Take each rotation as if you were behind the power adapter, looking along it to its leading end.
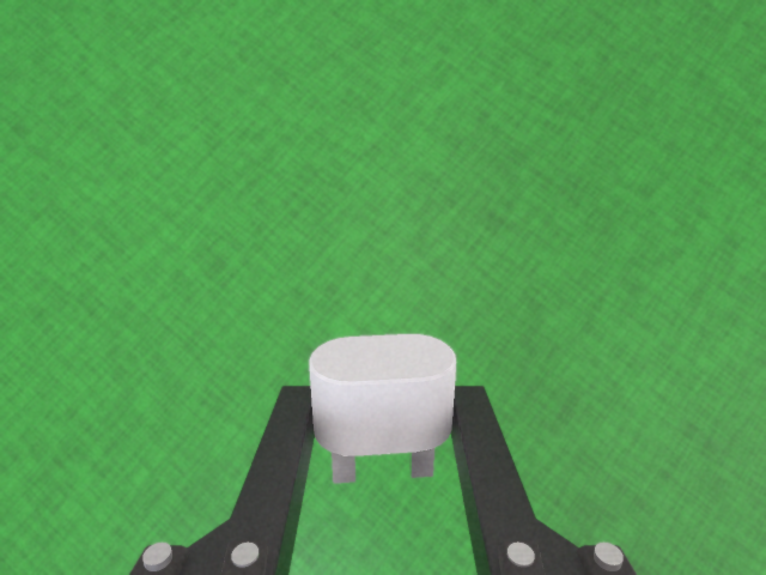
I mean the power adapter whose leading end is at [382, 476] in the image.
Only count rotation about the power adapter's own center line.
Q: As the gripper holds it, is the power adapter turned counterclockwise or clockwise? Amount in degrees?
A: Counterclockwise, 6 degrees
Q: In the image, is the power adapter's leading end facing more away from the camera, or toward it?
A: Away
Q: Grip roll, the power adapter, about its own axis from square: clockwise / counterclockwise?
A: Counterclockwise
